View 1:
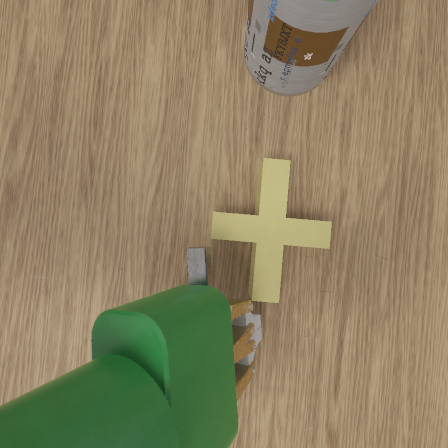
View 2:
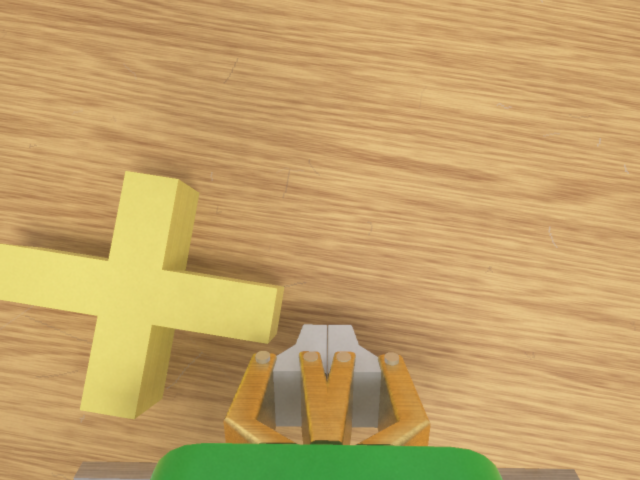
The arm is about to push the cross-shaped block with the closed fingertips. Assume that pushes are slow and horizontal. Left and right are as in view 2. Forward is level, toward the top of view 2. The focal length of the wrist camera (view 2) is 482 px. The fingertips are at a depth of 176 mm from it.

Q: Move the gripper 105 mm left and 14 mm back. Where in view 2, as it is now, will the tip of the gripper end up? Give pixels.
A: [40, 388]

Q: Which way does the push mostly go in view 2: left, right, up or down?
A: left

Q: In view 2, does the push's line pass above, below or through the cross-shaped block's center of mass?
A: Below it

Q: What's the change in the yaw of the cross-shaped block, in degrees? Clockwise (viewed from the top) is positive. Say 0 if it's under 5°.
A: 63

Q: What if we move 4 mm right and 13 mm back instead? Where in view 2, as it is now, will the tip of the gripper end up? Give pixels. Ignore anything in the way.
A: [338, 387]

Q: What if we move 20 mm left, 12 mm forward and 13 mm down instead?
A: [277, 315]
